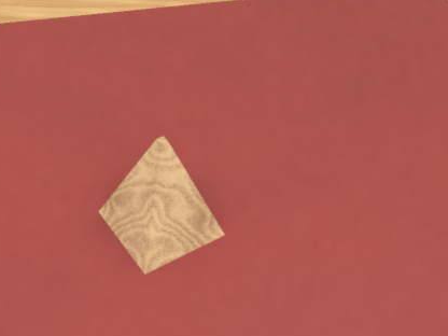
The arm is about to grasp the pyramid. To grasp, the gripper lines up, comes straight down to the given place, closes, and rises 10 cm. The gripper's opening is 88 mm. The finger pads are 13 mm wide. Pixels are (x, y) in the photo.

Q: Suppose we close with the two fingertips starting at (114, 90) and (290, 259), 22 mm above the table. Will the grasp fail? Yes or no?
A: No
